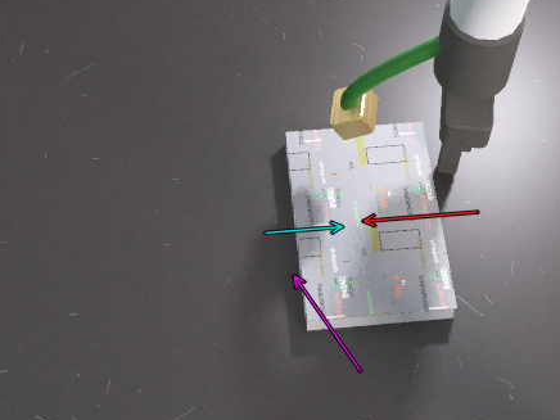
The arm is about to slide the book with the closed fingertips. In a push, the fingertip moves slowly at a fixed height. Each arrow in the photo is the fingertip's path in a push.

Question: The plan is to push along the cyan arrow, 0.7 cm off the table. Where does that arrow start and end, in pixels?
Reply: From (265, 232) to (341, 226)

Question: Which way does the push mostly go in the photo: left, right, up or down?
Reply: right

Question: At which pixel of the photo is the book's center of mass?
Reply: (366, 221)

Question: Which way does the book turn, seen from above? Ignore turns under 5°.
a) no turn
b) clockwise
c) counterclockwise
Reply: a
